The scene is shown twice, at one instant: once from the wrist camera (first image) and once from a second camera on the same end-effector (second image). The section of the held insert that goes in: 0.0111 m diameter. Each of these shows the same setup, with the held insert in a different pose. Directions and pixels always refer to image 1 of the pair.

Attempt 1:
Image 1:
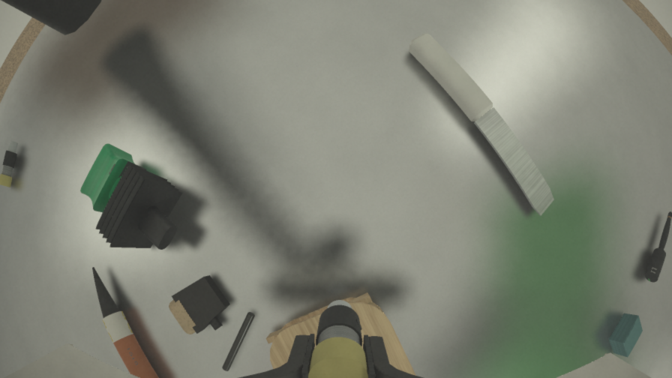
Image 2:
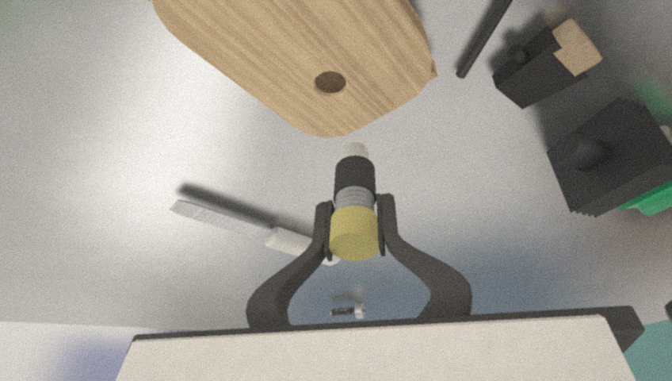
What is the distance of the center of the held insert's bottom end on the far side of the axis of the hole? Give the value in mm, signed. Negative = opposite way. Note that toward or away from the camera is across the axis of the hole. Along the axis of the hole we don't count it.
-28
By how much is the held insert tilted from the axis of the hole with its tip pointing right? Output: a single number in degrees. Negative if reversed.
2
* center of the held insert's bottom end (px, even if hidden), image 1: [339, 311]
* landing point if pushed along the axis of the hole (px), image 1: [339, 305]

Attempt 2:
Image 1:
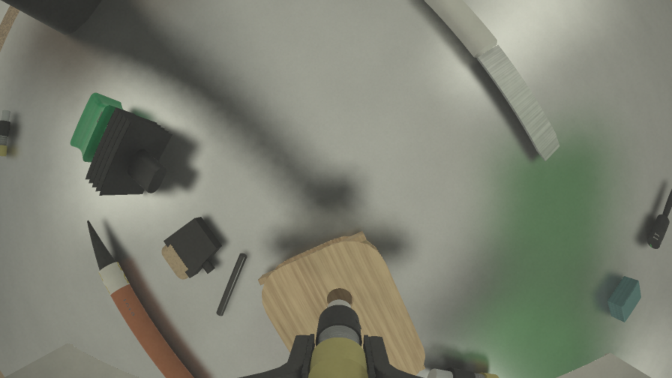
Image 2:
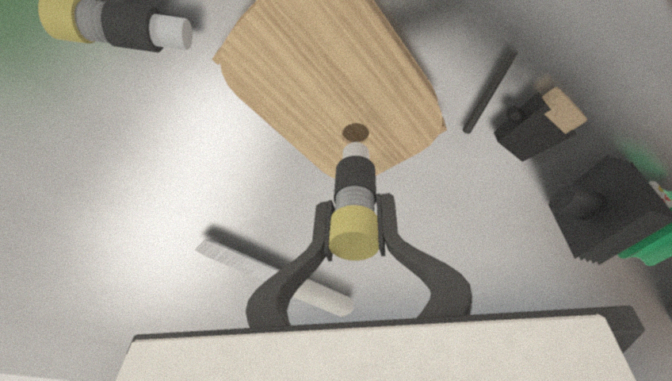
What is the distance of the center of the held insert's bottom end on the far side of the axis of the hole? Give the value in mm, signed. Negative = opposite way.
0
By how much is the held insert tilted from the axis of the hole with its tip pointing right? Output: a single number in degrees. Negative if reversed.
0
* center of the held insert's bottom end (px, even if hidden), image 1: [339, 310]
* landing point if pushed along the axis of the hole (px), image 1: [339, 300]
